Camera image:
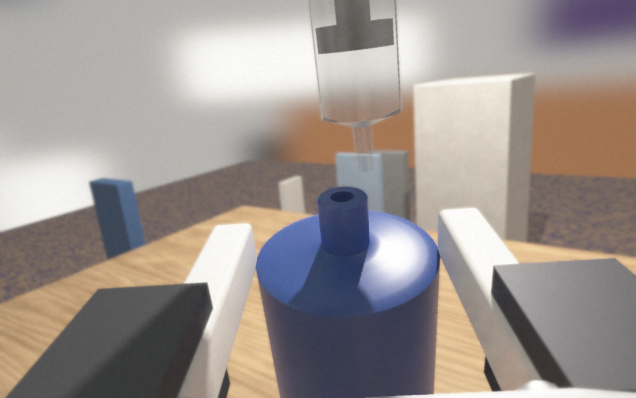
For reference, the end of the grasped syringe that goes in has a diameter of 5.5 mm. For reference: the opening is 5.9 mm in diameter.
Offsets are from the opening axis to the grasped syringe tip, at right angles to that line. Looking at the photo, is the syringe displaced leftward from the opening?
No

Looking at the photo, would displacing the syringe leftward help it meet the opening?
Yes

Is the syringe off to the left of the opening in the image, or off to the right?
It's off to the right.

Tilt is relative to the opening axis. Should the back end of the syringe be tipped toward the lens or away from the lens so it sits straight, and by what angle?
Toward the lens, 5.6°

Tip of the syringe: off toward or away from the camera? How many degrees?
Toward, 5.6°

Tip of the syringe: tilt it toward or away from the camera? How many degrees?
Away, 5.6°

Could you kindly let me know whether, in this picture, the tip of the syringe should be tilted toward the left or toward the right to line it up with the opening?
The tip should be tilted toward the left.

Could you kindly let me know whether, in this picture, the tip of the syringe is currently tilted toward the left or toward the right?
The tip is tilted toward the right.

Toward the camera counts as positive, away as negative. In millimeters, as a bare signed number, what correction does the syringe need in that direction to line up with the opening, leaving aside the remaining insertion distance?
15.6
